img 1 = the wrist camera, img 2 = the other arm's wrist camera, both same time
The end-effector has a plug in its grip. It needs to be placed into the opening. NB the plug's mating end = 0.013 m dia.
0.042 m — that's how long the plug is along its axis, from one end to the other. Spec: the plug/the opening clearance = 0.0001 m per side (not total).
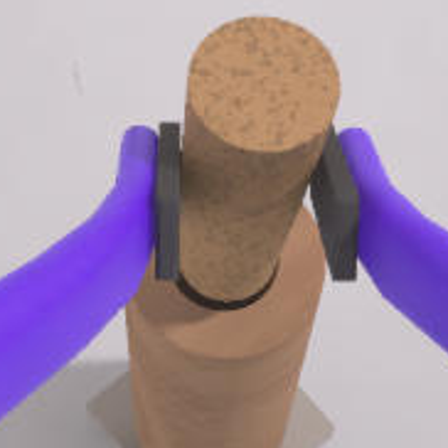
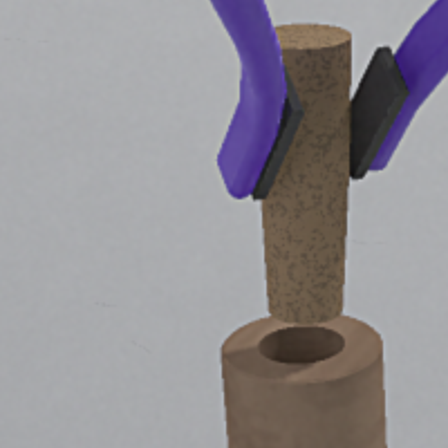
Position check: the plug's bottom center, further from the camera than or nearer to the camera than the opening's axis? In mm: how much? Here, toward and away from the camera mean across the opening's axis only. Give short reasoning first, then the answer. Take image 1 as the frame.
Image 1: bottom at [226, 254], opening at [223, 258]
Image 2: bottom at [305, 309], opening at [301, 344]
Let g be the gap along the axis, d the offset away from image 1's camera, and s the offset to the right in image 1
s ≈ 0.3 mm
In image 1 it looks 0.4 mm out along the axis: 0.37 g + 0.93 d = 0.4
In image 2 it looks 5.2 mm out along the axis: 0.9 g + 0.41 d + 0.13 s = 5.2
Solving: g = 6.8 mm, d = -2.3 mm
So: Nearer, 2.3 mm

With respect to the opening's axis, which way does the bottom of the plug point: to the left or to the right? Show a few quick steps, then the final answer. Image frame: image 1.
Bottom at [226, 254]
30 mm back along its center line: [251, 140]
If it were straight, that would be at [236, 140]
The difference has a component of 14.8 px to the right
At about 10.37 px/mm, that's 14.8 / 10.37 = 1.4 mm
Its top leans asin(1.4 / 30) = 3° that way, so its bottom points to the left
So: Left

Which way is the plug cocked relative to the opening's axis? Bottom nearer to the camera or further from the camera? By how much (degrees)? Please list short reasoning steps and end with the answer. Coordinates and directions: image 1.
If it were straight, the plug would be seen about 22° from end-on
It's seen about 22° from end-on
Its top leans 22 - 22 = 0°
So: 0°
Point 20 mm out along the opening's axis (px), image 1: [229, 190]
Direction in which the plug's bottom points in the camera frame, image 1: [-0.07, 0.45, 0.89]
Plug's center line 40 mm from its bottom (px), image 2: [303, 48]
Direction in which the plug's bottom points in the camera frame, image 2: [0.02, 0.93, 0.36]
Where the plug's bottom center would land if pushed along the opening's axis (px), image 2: [307, 349]
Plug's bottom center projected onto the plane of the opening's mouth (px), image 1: [224, 275]
